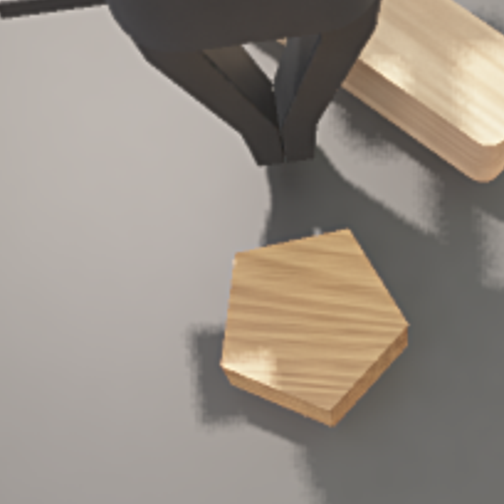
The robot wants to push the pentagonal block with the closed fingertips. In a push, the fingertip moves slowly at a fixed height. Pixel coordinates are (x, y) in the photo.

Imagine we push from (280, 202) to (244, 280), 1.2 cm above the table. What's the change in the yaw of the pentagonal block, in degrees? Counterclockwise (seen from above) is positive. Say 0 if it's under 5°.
20
